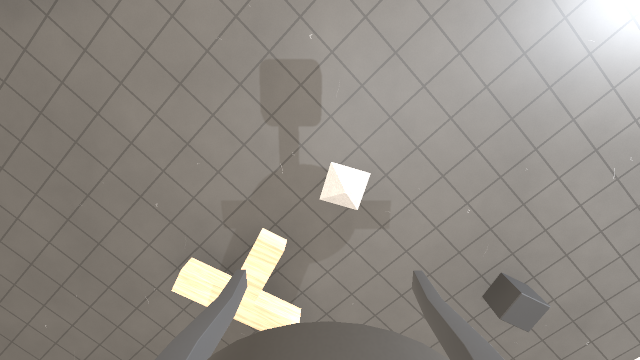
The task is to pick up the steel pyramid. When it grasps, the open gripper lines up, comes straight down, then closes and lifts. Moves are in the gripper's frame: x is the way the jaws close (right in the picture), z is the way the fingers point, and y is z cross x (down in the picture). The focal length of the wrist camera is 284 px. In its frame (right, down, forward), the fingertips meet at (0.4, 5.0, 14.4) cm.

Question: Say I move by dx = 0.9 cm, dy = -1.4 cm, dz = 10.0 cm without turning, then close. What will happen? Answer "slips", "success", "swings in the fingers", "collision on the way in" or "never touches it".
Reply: slips

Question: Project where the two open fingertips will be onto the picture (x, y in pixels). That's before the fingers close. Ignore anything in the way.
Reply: (289, 190) and (390, 190)

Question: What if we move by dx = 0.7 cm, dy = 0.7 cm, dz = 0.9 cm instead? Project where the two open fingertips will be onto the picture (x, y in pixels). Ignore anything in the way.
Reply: (264, 278) and (418, 279)

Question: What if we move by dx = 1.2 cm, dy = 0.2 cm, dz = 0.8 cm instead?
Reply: (272, 271) and (429, 272)

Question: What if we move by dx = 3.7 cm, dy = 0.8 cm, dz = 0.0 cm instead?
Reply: (318, 292) and (484, 294)

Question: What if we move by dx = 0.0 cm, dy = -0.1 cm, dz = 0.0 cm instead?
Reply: (246, 276) and (412, 277)
